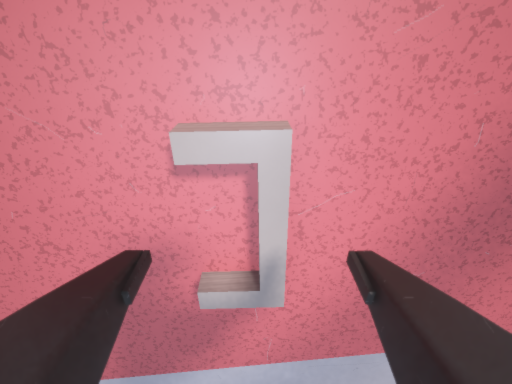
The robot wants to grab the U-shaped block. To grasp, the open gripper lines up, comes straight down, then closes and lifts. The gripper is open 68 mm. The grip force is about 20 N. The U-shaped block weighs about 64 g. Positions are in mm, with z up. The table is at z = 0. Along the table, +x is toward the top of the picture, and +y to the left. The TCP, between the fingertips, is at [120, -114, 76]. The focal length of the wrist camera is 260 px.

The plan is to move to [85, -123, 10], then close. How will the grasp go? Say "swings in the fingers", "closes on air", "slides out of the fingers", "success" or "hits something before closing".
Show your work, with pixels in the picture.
Open fingertips: [210, 225] and [317, 226]
Their height above the table: 10 mm
Way in: clear.
The fingers overlap it by 9 mm from their tips.
Width at the pads: 16 mm
Once gripped, the pads press on it head-on.
Weight: about 64 g
Center of mass: [253, 226], 13 mm horizontally from the middle of where it's gripped
The pads can hold that.
Answer: success
